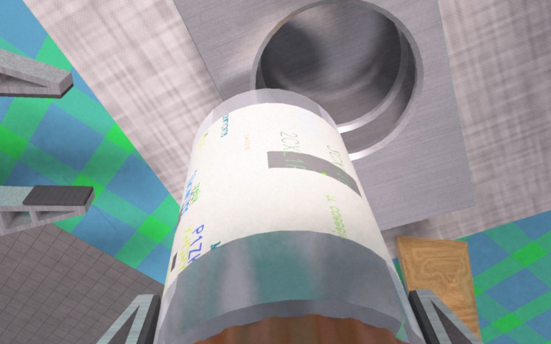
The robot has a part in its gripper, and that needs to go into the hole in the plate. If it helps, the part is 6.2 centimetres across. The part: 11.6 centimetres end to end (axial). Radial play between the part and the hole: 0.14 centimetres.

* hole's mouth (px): (335, 89)
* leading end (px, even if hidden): (268, 157)
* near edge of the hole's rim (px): (337, 4)
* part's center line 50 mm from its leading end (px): (275, 237)
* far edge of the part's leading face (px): (271, 211)
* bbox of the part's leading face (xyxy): [198, 91, 336, 211]
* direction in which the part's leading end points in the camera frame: [-0.07, -0.54, 0.84]
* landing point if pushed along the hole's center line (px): (269, 145)

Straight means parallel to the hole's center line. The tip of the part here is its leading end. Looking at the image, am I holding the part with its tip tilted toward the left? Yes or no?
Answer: Yes

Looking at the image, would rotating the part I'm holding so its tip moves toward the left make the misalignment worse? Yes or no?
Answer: Yes

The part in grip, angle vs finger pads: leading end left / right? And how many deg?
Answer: left, 2.8 degrees

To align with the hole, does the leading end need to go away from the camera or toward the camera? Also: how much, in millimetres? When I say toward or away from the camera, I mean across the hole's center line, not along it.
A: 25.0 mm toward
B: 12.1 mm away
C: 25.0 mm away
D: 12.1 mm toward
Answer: A

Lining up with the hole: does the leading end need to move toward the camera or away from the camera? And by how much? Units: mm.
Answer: toward, 25.0 mm

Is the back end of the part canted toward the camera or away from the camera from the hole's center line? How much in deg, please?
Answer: away, 0.3 degrees
